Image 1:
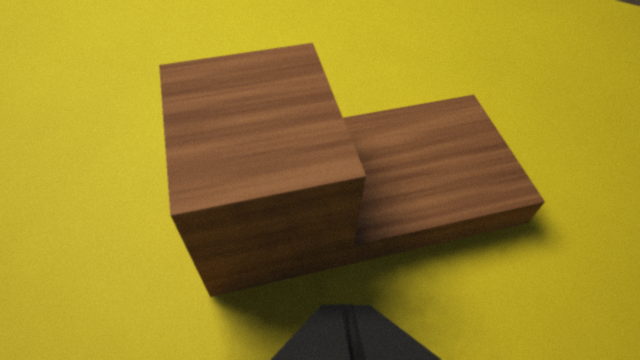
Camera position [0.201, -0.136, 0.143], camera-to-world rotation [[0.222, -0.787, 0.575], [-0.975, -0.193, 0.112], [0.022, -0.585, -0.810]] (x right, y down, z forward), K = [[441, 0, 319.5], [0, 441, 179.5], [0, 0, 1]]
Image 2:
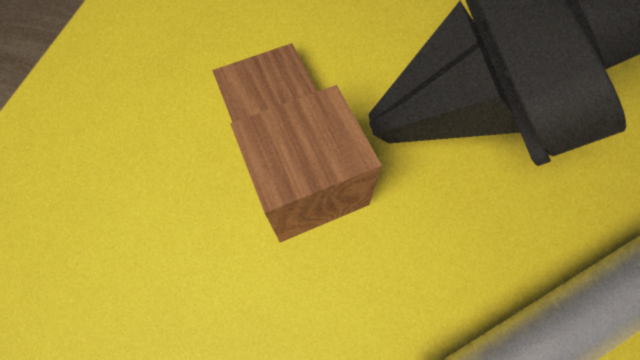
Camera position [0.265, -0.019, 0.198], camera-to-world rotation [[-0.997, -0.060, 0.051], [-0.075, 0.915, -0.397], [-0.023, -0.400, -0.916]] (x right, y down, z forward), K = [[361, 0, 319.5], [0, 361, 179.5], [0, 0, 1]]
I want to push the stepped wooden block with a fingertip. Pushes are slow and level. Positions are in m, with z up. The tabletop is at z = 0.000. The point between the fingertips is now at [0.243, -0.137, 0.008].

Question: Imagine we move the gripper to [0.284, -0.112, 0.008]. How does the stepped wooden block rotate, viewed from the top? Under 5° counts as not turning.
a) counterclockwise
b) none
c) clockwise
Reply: c
